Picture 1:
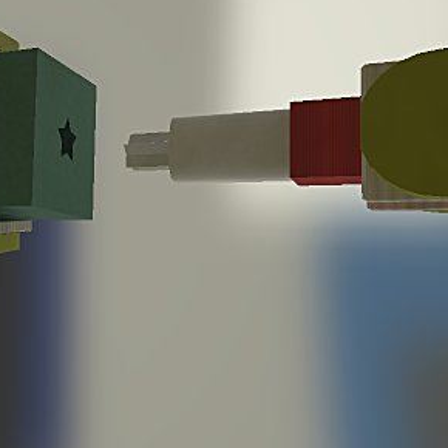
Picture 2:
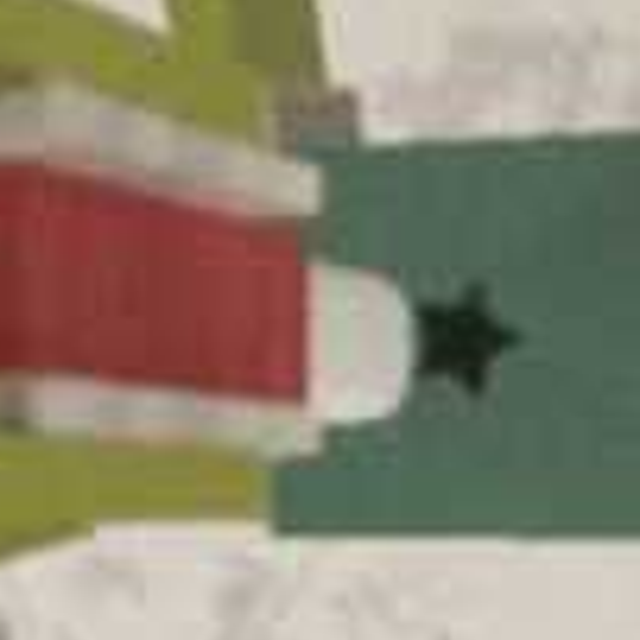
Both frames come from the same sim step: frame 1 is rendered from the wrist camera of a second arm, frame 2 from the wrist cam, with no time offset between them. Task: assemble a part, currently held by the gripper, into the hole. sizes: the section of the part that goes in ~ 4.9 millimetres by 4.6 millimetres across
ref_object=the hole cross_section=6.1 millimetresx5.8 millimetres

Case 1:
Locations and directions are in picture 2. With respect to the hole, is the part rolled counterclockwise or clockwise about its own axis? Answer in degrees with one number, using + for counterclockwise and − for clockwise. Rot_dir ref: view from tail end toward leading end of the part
0
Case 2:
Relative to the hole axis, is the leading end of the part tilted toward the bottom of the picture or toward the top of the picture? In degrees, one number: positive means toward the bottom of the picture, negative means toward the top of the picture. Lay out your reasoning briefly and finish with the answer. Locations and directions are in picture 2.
Leading end at [366, 356]
30 mm back along its center line: [108, 310]
If it were straight, that would be at [108, 313]
The difference has a component of 2.9 px toward the top of the picture
At about 26.88 px/mm, that's 2.9 / 26.88 = 0.1 mm
Its tail end leans asin(0.1 / 30) = 0° that way
Answer: 0
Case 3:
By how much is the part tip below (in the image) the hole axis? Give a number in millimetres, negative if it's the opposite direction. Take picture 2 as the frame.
1.7
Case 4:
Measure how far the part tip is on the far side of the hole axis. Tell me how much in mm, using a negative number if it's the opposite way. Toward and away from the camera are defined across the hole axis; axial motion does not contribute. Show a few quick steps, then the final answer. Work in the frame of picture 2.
Picture 2: leading end at [366, 356], hole at [460, 339]
Picture 1: leading end at [129, 153], hole at [67, 140]
Let g be the gap along the axis, d the offset away from picture 2's camera, and s the offset downward in picture 2
s ≈ 1.7 mm
In picture 2 it looks 4.1 mm out along the axis: 0.3 g + 0.96 d - 0.02 s = 4.1
In picture 1 it looks 7.9 mm out along the axis: 0.91 g - 0.16 d + 0.37 s = 7.9
Solving: g = 8.3 mm, d = 1.7 mm
Answer: 1.7
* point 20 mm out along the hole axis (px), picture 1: [220, 130]
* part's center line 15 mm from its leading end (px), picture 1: [251, 147]
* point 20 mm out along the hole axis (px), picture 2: [324, 311]
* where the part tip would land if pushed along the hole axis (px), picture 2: [420, 366]
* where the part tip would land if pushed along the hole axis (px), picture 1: [70, 156]
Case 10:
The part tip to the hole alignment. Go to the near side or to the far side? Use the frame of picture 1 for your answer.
near side
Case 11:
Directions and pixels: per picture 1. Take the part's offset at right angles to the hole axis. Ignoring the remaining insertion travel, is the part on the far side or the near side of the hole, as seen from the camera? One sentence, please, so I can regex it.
It is on the far side.
